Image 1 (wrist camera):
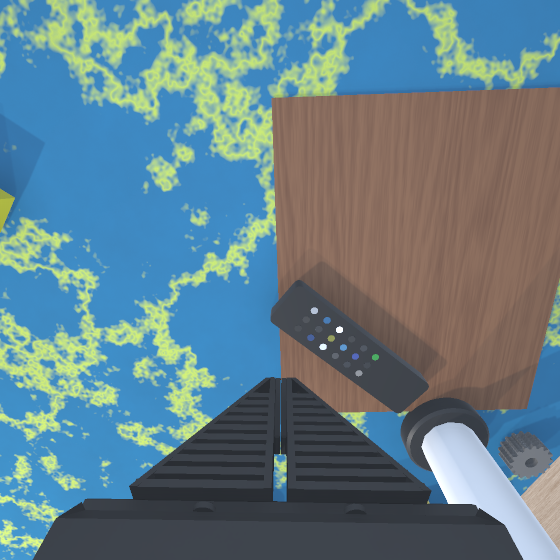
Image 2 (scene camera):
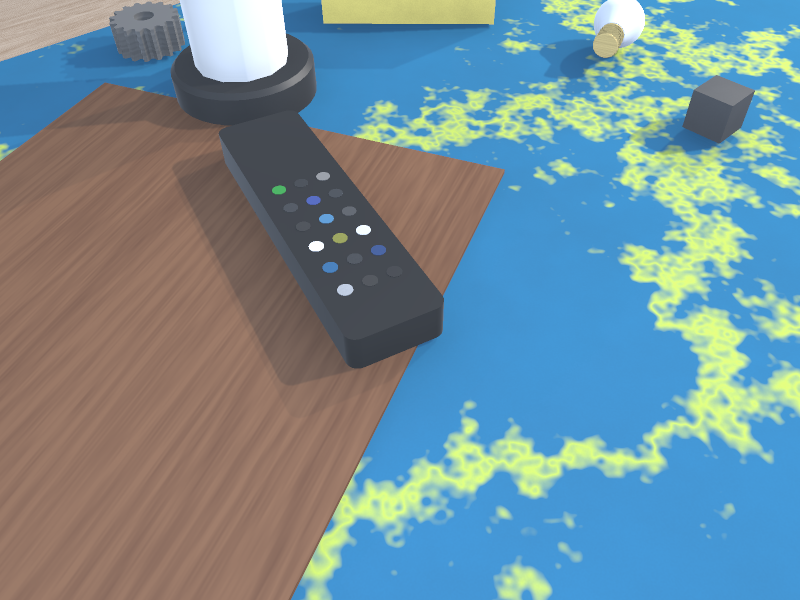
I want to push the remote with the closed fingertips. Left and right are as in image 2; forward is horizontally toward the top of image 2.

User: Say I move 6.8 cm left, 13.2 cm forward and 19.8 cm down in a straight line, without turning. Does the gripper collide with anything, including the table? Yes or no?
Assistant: Yes
